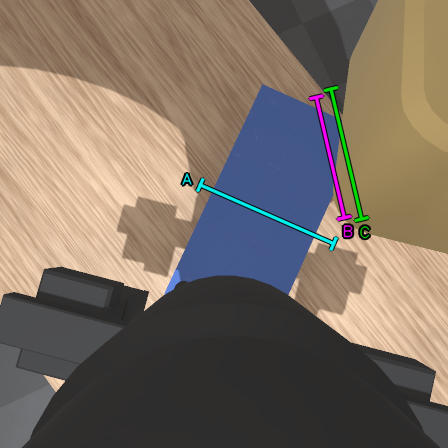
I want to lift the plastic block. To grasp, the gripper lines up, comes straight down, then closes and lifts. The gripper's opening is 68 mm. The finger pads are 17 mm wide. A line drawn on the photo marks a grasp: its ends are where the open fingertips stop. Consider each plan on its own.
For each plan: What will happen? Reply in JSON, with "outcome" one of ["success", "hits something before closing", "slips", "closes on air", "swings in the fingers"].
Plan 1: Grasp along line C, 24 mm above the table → {"outcome": "slips"}
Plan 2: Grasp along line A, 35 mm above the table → {"outcome": "closes on air"}
